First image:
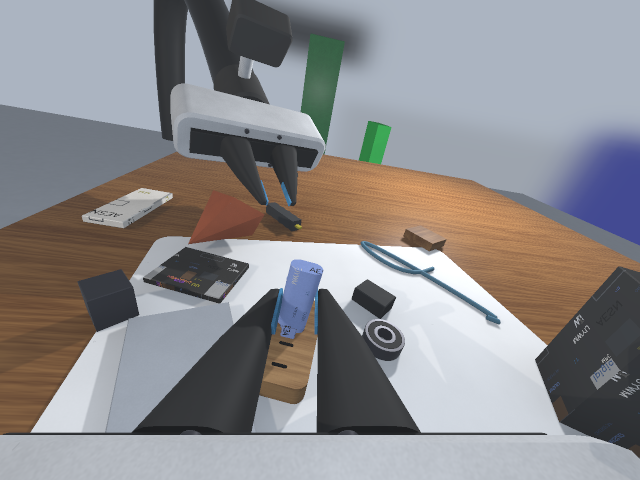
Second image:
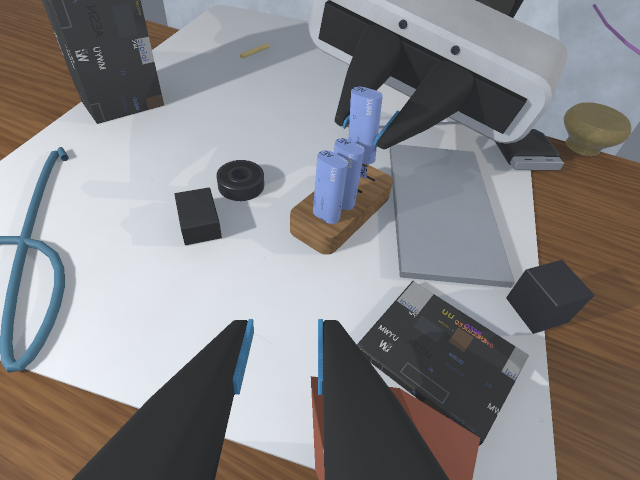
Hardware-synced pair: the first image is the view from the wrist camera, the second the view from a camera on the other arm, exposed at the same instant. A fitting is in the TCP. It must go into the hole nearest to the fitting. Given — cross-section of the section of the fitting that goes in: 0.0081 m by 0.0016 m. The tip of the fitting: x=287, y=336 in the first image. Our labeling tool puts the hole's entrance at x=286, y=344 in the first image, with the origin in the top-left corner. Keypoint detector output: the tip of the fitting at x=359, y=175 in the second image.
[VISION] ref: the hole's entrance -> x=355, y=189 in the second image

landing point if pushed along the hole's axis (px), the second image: x=357, y=187
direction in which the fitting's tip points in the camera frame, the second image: [0.00, 0.70, 0.71]
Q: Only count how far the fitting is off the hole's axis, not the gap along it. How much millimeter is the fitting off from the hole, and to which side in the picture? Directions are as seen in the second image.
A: 1 mm to the right
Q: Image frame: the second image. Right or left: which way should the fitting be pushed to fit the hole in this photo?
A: It should be pushed to the left.
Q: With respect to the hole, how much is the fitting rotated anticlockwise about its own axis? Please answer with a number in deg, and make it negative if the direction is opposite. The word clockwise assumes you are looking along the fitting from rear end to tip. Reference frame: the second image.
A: 5
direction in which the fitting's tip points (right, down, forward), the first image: [-0.25, 0.85, 0.47]
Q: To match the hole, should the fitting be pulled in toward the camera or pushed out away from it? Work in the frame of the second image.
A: Pulled in
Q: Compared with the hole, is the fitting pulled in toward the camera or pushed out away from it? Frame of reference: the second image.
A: Pushed out
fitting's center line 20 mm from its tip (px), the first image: x=294, y=311
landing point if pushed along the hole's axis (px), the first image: x=285, y=346
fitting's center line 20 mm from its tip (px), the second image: x=362, y=145
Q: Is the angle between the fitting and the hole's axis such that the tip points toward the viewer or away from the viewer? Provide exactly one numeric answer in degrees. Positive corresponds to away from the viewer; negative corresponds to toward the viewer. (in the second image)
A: -2
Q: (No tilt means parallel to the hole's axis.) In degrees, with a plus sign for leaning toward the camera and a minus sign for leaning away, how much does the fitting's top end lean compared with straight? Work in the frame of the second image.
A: -2°
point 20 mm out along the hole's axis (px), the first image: x=290, y=319
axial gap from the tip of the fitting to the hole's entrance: 9 mm
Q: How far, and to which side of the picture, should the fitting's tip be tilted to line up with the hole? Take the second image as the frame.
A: 4° to the left
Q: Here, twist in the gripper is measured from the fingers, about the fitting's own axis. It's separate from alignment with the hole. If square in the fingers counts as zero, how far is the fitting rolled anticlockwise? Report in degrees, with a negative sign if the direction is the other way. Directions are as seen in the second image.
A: -4
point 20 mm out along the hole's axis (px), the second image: x=360, y=161
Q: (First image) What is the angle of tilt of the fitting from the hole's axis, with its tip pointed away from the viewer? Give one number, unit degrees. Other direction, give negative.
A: 0
